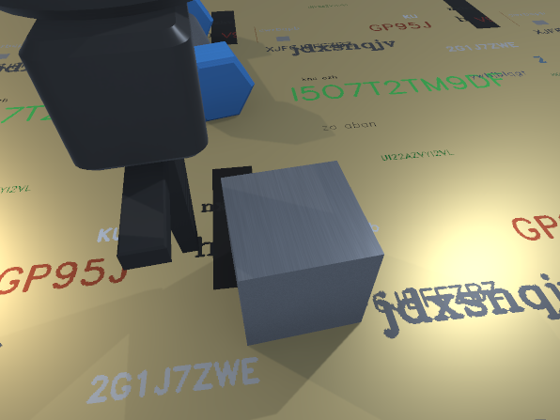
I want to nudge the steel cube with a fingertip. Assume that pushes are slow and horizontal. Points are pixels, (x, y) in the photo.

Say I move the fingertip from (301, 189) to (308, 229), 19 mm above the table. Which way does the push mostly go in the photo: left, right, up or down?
down

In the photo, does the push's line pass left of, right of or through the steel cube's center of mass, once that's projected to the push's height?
Right of it

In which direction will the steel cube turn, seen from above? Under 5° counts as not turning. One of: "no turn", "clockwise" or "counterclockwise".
clockwise
